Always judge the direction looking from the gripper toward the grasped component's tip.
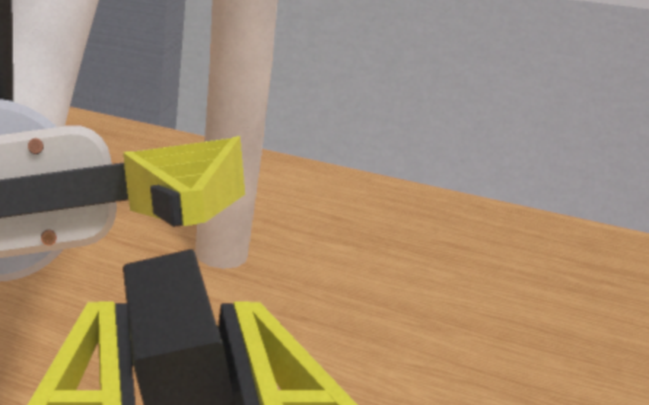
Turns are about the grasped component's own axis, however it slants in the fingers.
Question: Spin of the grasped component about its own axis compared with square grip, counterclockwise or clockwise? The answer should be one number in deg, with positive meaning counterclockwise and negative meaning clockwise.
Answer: 14.3
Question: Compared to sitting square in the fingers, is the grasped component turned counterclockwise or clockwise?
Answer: Counterclockwise
